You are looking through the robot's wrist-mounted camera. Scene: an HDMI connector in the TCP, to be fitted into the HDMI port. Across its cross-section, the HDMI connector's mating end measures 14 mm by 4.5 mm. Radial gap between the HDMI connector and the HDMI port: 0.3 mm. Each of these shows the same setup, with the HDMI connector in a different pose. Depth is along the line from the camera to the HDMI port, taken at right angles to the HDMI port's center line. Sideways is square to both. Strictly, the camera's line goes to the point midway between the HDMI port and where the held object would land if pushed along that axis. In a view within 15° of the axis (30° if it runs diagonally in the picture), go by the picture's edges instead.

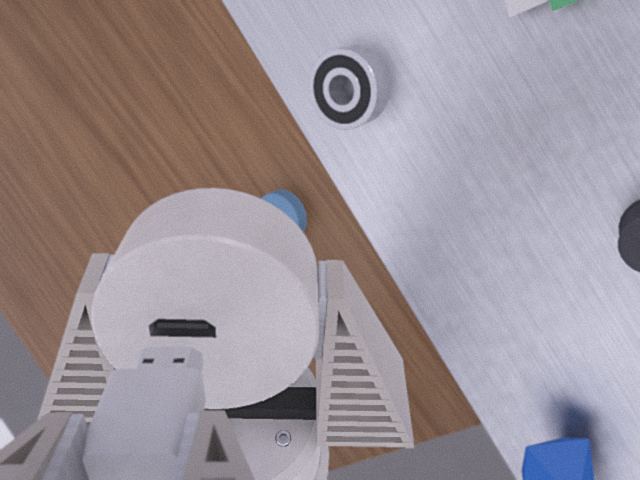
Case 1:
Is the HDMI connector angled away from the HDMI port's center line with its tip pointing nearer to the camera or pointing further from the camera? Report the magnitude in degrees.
0 deg
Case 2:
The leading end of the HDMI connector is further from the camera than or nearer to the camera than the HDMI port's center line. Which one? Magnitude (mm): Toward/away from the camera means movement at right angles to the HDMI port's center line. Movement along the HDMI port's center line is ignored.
further, 2.0 mm
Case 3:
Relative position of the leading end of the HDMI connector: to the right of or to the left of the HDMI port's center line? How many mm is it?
left, 1.0 mm
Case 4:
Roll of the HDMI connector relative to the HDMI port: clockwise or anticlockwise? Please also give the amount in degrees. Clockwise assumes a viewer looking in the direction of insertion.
anticlockwise, 2 deg
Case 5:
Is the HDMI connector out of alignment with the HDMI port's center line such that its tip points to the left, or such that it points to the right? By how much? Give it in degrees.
0 deg
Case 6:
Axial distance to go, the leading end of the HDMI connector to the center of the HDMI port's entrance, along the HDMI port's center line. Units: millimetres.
6.5 mm

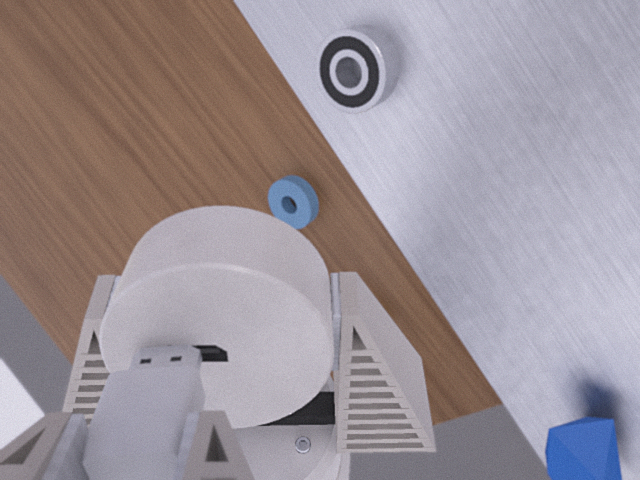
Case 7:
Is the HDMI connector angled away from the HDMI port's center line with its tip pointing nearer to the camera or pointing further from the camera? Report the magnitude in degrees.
further, 3 deg
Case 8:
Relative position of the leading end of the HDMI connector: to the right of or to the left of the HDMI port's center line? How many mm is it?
left, 5.2 mm
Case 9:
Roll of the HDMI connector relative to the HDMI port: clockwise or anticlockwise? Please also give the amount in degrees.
anticlockwise, 4 deg
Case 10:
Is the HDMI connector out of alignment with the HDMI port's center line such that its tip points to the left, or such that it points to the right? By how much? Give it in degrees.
0 deg
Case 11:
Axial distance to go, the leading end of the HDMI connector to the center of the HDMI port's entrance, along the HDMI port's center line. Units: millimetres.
0.8 mm

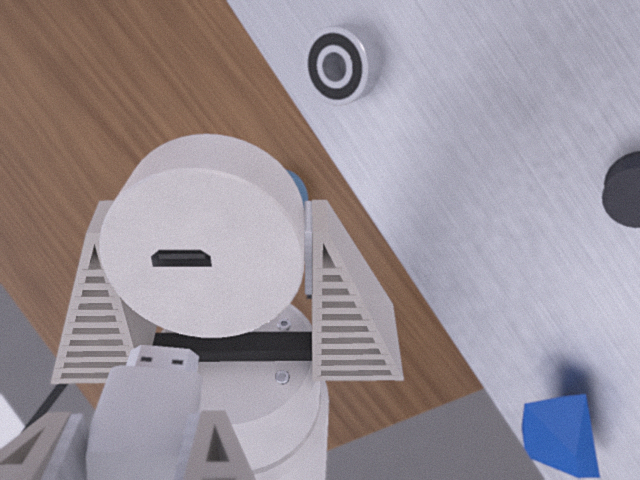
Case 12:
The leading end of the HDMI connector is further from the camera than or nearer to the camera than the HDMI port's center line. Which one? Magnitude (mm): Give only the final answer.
further, 6.3 mm
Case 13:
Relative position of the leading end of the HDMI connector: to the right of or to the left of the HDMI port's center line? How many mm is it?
right, 3.5 mm
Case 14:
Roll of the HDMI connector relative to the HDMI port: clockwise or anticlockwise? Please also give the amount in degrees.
clockwise, 10 deg
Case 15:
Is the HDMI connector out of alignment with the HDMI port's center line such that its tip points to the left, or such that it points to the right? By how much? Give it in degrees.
left, 2 deg
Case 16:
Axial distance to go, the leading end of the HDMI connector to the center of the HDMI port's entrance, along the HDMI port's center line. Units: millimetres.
26.0 mm

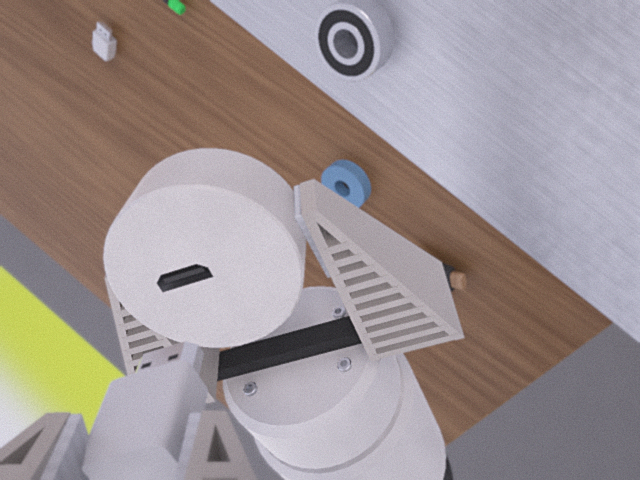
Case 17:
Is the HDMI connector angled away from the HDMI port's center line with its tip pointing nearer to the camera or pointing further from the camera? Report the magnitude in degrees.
further, 1 deg
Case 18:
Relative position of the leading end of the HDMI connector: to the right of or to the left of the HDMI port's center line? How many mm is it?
right, 3.2 mm
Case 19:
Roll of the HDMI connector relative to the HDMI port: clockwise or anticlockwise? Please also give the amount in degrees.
0 deg
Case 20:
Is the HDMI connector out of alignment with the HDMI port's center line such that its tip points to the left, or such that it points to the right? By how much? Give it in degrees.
left, 2 deg
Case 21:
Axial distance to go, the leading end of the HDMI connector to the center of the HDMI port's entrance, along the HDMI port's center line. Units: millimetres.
26.4 mm

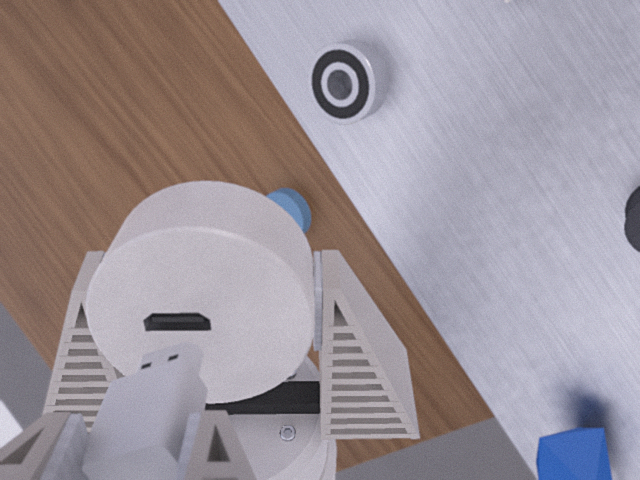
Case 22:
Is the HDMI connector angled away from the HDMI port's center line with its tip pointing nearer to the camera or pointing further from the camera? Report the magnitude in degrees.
0 deg
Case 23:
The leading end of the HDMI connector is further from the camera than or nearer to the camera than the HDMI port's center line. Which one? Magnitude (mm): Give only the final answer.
further, 3.3 mm
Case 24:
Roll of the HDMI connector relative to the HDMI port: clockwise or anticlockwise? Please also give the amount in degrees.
anticlockwise, 21 deg
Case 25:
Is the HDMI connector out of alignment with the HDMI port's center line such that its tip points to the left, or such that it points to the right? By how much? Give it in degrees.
0 deg
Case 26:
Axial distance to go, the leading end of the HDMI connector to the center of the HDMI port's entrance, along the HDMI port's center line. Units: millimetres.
6.8 mm

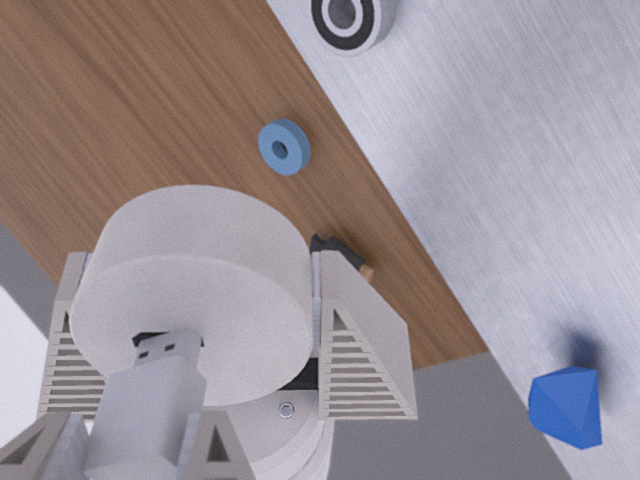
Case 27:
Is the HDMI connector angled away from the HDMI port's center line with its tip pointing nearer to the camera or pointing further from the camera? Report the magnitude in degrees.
nearer, 1 deg
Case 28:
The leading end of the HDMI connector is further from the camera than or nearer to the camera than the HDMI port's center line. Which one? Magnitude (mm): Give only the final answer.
nearer, 0.1 mm
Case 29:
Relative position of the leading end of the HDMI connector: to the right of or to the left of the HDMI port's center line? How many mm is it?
0.0 mm
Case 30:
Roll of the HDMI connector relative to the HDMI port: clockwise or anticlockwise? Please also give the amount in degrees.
anticlockwise, 24 deg
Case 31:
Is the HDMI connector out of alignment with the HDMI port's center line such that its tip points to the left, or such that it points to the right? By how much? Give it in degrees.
0 deg
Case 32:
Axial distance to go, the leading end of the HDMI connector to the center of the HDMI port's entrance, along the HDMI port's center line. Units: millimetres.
0.2 mm
